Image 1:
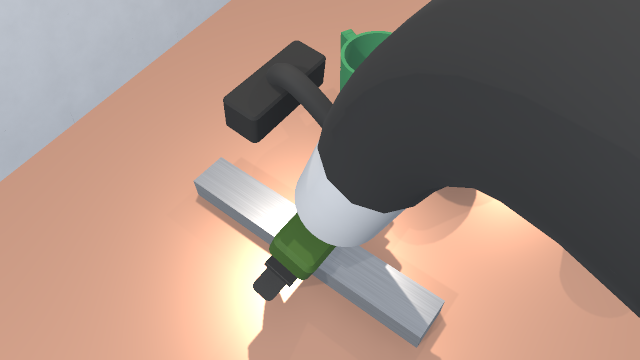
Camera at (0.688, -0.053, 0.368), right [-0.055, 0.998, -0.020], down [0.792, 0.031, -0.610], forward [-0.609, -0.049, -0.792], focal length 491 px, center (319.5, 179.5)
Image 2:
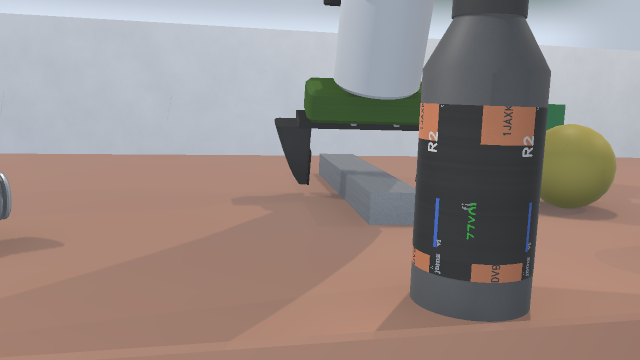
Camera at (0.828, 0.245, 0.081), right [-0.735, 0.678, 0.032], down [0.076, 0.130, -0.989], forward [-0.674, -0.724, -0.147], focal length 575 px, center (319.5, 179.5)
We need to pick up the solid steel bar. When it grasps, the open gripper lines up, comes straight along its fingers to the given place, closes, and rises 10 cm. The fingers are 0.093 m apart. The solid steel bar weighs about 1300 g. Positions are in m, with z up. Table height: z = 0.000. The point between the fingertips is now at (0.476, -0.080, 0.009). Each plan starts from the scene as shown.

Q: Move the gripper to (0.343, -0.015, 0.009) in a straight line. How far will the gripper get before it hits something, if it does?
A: About 0.027 m

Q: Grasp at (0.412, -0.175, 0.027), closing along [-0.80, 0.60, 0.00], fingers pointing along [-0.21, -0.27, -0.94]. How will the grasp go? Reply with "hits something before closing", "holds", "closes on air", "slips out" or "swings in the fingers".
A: closes on air

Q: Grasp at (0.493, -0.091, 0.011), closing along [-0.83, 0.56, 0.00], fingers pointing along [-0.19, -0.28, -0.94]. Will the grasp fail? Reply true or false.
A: false

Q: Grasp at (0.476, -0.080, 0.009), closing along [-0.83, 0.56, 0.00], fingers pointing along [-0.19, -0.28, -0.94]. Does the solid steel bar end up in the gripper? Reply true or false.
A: true

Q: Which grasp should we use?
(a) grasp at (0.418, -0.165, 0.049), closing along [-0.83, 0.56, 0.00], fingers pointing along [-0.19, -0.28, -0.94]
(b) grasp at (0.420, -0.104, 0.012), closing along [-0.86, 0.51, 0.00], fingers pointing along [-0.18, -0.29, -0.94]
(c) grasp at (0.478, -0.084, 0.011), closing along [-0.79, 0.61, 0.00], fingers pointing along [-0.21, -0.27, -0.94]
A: (c)

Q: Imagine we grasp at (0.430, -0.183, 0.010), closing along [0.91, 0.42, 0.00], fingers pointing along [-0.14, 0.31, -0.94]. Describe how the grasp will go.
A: It slips out as the fingers close.

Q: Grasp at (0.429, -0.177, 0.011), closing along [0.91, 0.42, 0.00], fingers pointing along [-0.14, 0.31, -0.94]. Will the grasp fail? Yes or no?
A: Yes

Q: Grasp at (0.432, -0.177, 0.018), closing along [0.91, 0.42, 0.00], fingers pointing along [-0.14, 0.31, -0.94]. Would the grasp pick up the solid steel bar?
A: No.

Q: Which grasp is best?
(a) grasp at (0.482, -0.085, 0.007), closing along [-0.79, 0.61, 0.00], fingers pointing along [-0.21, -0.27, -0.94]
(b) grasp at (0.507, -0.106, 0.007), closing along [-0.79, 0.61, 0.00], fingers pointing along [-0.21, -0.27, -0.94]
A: (a)

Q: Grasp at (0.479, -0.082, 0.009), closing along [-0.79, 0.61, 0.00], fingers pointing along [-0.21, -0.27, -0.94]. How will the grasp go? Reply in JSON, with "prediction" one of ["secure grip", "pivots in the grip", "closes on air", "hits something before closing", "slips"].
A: {"prediction": "secure grip"}
